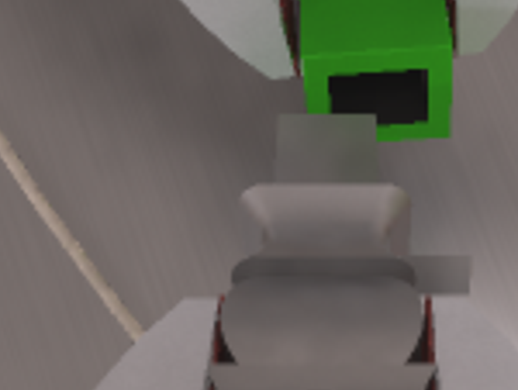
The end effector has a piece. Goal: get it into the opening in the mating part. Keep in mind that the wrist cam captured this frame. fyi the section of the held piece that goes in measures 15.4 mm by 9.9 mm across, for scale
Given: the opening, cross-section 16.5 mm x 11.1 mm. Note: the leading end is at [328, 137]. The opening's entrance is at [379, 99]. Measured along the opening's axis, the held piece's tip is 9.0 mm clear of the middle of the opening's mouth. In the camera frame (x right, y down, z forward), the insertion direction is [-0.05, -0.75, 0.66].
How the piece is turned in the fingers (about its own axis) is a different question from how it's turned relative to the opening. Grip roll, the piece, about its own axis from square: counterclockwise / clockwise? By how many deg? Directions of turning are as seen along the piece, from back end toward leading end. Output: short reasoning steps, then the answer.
Across its leading end, its midline runs from [282, 137] to [373, 137]
Square in the fingers, that would run from [282, 137] to [373, 137]
So it's rolled about 0°
Answer: 0 degrees

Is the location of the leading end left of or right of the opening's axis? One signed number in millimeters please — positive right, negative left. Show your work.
Leading end at [328, 137], opening at [379, 99]
Gap along the axis ≈ 9.0 mm
Pushed straight in, it lands at [326, 102]
Its miss has a component of 52.7 px left
Scale that way ≈ 6.0 px/mm
Offset = 52.7 / 6.0 = 8.8 mm
Answer: -8.8

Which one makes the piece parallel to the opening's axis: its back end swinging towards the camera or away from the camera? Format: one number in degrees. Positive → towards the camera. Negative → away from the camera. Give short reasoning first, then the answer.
Leading end at [328, 137]
30 mm back along its center line: [324, 272]
If it were straight, that would be at [334, 271]
The difference has a component of 0.3 px away from the camera
At about 4.85 px/mm, that's 0.3 / 4.85 = 0.1 mm
Its back end leans asin(0.1 / 30) = 0° that way
Answer: 0

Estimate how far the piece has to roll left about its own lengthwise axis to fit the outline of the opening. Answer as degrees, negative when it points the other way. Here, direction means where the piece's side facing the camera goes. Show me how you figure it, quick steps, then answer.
Across its leading end, its midline runs from [282, 137] to [373, 137]
Matched to the opening, that would run from [282, 139] to [373, 135]
So it's rolled about 3° right
Answer: 3

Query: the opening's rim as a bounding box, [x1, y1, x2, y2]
[327, 68, 428, 129]

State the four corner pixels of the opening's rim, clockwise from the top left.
[327, 75], [428, 68], [428, 122], [331, 129]

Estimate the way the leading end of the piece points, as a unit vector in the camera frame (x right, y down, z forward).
[0.00, -0.75, 0.66]

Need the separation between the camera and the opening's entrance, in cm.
17.9 cm

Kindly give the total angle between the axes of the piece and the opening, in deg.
3
